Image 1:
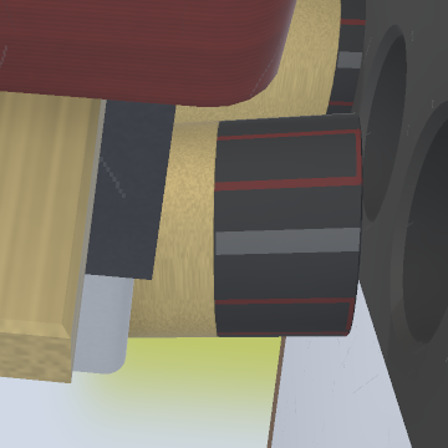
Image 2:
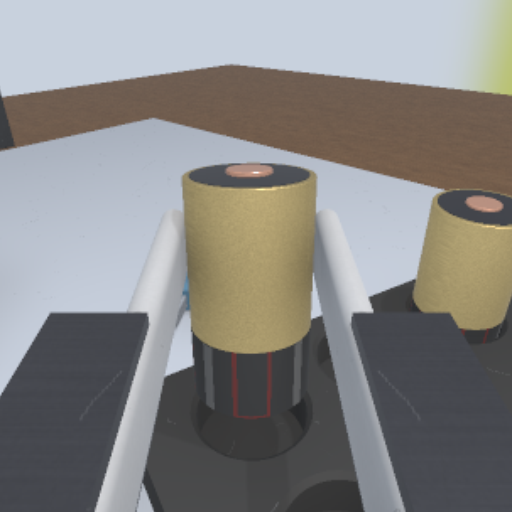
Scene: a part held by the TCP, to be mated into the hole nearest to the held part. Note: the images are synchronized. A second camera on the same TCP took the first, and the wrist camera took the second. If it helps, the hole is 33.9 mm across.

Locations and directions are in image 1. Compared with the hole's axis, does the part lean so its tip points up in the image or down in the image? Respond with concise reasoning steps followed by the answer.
Tip at (352, 227)
20 mm back along its center line: (219, 231)
If it were straight, that would be at (220, 219)
The difference has a component of 12.0 px down in the image
At about 6.62 px/mm, that's 12.0 / 6.62 = 1.8 mm
Its rear end leans asin(1.8 / 20) = 5° that way, so its tip points up in the image
Answer: up

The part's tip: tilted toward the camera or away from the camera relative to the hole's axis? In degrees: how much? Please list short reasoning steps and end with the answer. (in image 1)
If it were straight, the part would be seen about 78° from end-on
It's seen about 85° from end-on
Its rear end leans 85 - 78 = 7° away from the camera, so its tip points toward the camera
Answer: toward, 7°
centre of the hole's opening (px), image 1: (425, 231)
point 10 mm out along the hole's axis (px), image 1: (358, 227)
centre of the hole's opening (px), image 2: (251, 405)
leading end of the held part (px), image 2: (251, 379)
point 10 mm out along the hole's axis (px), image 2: (251, 382)
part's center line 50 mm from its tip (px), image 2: (249, 216)
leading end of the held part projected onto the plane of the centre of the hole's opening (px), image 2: (251, 405)
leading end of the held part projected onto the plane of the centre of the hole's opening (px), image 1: (425, 231)
